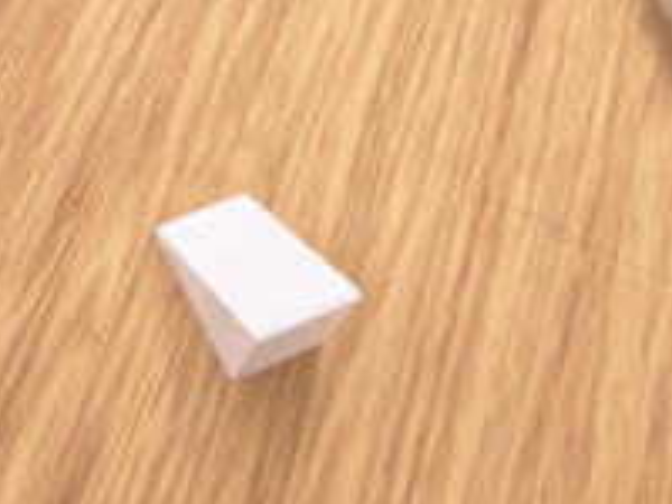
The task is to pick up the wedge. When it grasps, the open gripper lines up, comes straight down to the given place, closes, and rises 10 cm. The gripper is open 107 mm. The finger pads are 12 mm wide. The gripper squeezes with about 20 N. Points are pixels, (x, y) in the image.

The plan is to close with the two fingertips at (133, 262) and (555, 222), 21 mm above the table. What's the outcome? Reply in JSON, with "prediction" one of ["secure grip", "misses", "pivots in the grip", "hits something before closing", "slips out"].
{"prediction": "slips out"}
